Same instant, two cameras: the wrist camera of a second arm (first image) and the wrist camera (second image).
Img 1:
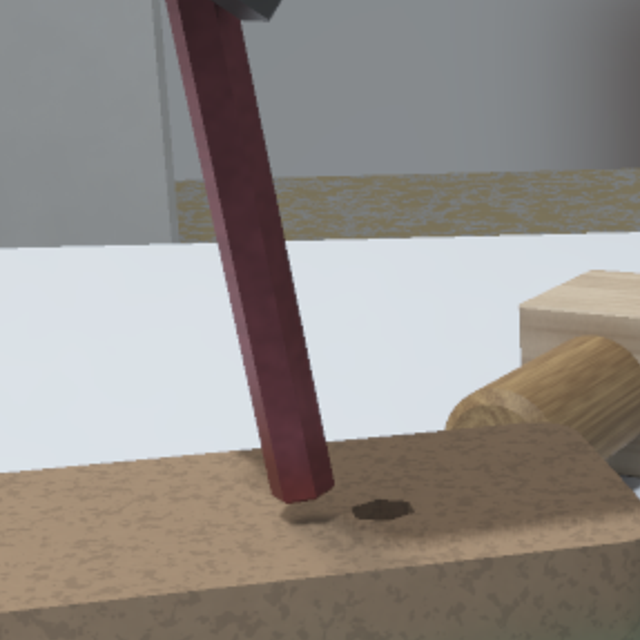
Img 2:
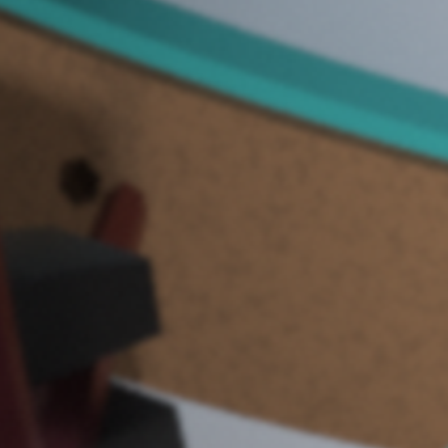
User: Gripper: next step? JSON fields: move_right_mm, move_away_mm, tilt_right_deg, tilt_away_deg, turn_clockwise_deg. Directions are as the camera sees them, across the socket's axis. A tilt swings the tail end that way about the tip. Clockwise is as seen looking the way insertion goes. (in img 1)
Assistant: {"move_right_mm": 6.1, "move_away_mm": 0.8, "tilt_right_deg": 8, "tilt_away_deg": 1, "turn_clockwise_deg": 17}
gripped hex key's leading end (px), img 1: (304, 493)
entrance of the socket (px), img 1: (382, 510)
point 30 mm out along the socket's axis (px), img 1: (362, 135)
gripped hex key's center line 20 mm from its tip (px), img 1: (252, 248)
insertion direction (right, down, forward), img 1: [0.03, 0.96, 0.28]
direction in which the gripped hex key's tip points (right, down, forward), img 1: [0.15, 0.94, 0.30]
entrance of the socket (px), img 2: (79, 182)
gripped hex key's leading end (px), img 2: (127, 204)
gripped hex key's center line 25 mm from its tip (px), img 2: (101, 280)
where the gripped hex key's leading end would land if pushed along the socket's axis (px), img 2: (131, 200)
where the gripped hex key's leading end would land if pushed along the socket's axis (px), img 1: (305, 518)
